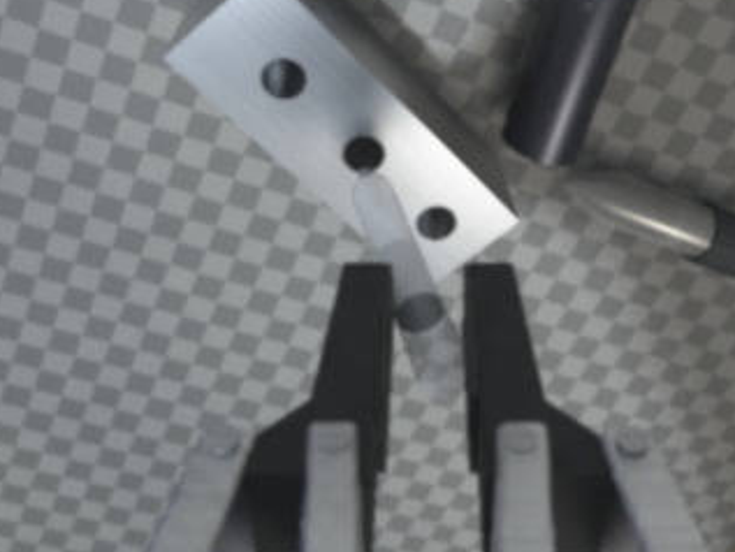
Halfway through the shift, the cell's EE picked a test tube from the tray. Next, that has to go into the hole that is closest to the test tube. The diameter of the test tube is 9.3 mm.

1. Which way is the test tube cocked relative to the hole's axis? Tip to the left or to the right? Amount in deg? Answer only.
11° left
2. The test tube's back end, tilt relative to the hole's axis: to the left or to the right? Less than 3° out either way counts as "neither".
right
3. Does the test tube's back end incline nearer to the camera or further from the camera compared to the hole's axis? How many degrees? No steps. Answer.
1° further
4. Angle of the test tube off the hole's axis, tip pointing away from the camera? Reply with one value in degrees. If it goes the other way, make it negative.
-1
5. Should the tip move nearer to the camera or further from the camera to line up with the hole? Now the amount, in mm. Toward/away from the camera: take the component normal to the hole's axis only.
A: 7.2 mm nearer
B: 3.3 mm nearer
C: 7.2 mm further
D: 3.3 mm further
B
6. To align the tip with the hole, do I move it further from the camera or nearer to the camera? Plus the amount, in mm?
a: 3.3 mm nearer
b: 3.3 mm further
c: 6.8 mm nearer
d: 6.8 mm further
a
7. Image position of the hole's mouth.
[363, 154]
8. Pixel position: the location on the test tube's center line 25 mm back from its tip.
[389, 235]
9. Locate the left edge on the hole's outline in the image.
[341, 155]
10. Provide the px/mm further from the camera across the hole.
3.8
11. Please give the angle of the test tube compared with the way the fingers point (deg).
16
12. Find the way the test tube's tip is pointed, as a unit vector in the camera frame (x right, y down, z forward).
[-0.27, -0.43, 0.86]
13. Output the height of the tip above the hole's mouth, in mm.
2.7
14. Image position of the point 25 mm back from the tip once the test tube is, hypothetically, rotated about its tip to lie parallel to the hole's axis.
[366, 235]
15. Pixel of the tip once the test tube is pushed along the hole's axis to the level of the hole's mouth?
[364, 166]
